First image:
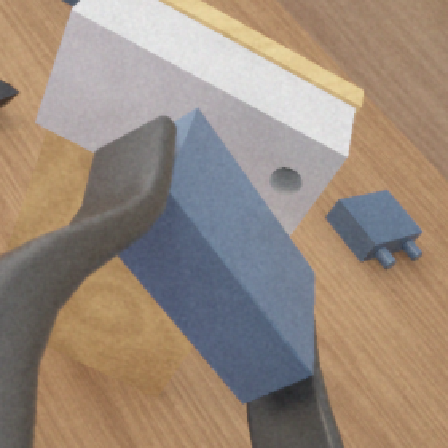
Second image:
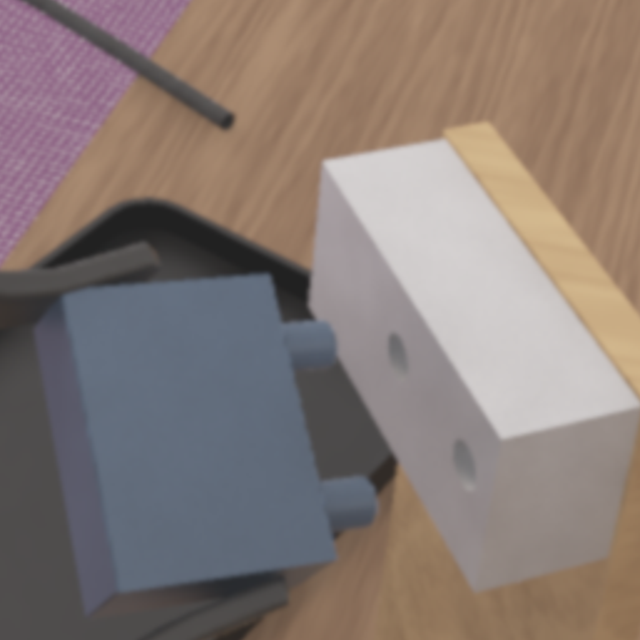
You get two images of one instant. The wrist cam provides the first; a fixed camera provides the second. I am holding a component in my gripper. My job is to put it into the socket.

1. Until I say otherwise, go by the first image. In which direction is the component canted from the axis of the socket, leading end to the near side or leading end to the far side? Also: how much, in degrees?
9° to the far side
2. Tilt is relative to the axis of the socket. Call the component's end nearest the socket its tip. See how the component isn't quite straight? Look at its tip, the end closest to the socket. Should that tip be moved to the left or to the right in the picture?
Right
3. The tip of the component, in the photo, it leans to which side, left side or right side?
left
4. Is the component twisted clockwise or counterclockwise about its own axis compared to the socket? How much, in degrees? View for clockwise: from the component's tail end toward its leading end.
29° clockwise
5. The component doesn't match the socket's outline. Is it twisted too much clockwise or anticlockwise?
clockwise
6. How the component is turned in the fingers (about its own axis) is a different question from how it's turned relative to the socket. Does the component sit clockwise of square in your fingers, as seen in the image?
No
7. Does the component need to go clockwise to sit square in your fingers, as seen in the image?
Yes
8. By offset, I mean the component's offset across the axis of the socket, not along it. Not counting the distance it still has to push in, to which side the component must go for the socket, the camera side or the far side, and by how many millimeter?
To the far side, 2.3 mm.
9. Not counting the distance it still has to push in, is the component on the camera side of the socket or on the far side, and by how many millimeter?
On the camera side, 2.3 mm.
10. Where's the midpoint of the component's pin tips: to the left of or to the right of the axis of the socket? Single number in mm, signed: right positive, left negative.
1.3
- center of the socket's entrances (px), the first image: (239, 157)
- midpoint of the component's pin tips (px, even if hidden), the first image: (234, 187)
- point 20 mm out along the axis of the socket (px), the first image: (223, 202)
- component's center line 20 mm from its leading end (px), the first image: (225, 228)
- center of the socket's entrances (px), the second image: (430, 408)
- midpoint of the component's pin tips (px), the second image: (347, 421)
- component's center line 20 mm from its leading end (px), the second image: (237, 434)
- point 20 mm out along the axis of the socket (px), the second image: (320, 433)
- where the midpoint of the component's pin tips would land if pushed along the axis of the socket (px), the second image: (433, 401)
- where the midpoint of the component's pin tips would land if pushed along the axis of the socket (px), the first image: (246, 152)
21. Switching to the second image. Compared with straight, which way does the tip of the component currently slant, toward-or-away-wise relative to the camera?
Away from the camera
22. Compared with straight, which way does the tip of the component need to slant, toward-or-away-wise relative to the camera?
Toward the camera
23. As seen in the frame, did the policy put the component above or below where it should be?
Above
